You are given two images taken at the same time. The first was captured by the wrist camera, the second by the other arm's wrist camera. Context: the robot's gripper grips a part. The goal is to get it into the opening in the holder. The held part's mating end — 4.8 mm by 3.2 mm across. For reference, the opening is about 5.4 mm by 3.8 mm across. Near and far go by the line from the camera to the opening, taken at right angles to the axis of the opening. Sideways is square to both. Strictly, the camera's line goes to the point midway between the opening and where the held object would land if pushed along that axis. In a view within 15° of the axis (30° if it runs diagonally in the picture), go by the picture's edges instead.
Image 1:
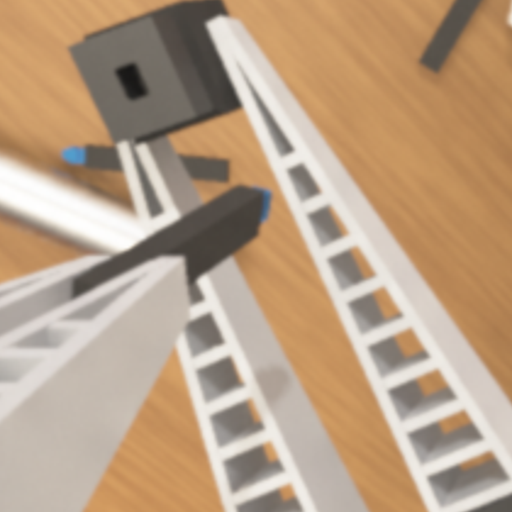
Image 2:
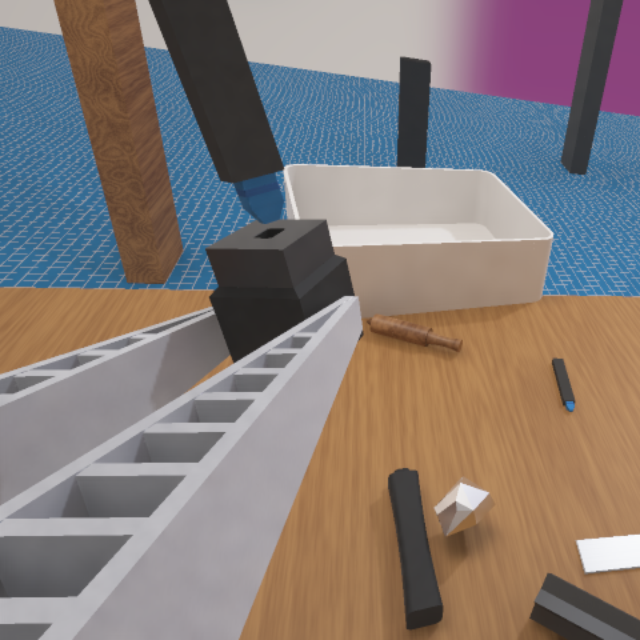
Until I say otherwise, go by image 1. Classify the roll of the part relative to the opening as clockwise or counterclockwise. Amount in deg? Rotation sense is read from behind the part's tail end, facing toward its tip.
clockwise, 33°
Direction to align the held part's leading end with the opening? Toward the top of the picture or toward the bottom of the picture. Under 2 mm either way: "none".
up
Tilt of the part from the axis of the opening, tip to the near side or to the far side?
near side
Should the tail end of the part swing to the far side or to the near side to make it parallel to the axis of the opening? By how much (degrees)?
near side, 4°
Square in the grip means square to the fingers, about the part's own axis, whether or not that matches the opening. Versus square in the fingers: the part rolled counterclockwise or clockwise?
clockwise
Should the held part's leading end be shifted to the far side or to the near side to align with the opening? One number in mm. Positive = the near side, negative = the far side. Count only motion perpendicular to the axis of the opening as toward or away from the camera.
-15
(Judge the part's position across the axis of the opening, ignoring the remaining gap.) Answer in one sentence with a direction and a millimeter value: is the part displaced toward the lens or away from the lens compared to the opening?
It is displaced 15 mm toward the lens.
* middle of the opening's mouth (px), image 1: (132, 82)
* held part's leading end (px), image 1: (266, 198)
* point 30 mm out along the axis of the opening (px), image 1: (29, 109)
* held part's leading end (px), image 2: (270, 221)
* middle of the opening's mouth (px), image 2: (269, 233)
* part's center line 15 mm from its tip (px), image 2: (230, 112)
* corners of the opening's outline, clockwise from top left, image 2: (251, 237), (268, 228), (286, 228), (270, 238)
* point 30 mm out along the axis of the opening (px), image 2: (218, 63)
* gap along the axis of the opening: 11 mm
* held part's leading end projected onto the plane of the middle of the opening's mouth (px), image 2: (289, 286)
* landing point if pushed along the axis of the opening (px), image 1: (287, 183)
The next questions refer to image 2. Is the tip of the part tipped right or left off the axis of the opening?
right
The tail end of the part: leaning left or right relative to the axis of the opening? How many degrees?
left, 4°
